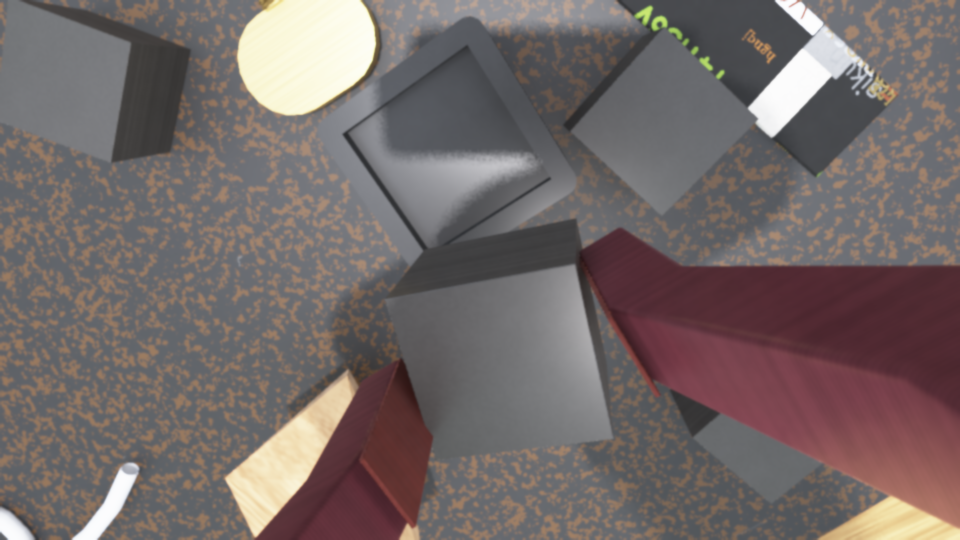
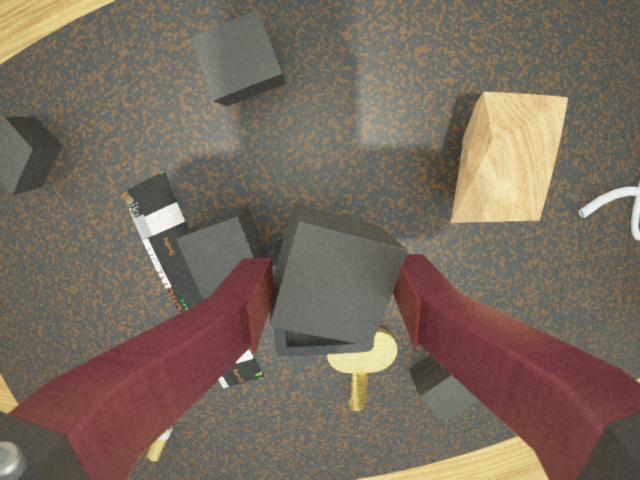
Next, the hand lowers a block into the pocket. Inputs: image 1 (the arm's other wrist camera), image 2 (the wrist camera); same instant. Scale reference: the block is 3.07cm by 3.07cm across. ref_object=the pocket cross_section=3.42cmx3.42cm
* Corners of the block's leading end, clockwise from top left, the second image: (294, 202), (381, 226), (353, 306), (270, 287)

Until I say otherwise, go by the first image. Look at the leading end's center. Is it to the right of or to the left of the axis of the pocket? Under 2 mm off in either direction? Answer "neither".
Right
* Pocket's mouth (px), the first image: (446, 156)

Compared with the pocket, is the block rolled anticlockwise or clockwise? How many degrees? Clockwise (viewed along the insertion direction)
Clockwise, 19°

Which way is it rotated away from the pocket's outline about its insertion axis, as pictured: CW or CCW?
CW

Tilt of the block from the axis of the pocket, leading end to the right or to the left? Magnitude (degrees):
Right, 5°
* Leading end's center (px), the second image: (325, 257)
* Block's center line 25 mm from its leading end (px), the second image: (337, 286)
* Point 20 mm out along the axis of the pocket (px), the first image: (433, 167)

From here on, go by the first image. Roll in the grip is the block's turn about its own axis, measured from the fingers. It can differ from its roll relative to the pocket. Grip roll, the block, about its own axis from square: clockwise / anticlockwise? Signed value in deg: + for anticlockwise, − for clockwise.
-19
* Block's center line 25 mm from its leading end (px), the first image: (501, 363)
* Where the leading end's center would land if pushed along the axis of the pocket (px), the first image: (517, 274)
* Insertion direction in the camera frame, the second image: [-0.02, -0.26, 0.96]
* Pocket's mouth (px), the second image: (323, 312)
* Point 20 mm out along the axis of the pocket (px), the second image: (325, 336)

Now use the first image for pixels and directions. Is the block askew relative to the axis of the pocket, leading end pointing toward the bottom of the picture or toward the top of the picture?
Up

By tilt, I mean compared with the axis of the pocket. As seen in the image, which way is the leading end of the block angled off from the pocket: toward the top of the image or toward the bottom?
top
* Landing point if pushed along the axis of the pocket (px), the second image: (323, 239)
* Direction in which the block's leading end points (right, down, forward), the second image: [-0.11, -0.26, 0.96]
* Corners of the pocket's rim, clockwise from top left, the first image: (341, 134), (467, 44), (551, 179), (427, 257)
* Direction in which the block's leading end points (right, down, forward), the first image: [0.16, -0.32, 0.93]

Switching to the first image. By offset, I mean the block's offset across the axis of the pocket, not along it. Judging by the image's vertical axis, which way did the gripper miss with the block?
Down
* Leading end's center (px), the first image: (516, 305)
